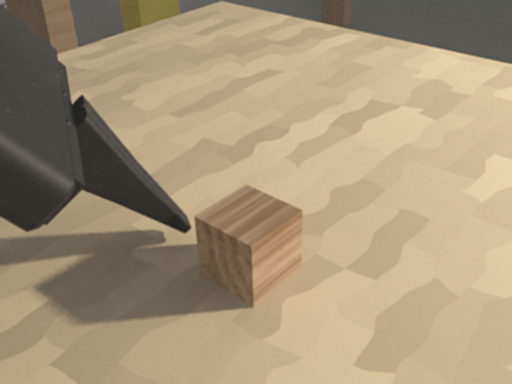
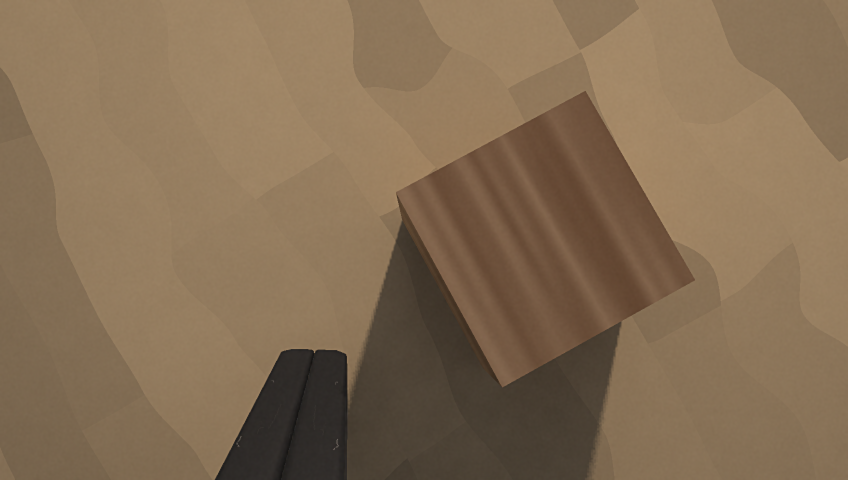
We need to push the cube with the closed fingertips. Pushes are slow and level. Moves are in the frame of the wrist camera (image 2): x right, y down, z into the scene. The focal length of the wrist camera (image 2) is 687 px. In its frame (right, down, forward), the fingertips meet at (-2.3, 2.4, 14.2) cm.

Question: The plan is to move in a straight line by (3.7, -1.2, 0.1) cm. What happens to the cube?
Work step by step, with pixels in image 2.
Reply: The push goes from (315, 357) to (491, 297).
In image 2, it goes mostly right.
The center of mass is at (527, 245). Projected to the push's height, it's at (519, 250).
The push's line passes below the center of mass.
Pushing right, below the center of mass, turns it counterclockwise.
Answer: It slides, and turns counterclockwise by about 20° (seen from above).

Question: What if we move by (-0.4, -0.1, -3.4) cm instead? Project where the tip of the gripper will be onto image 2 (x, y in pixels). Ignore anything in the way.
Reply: (255, 383)
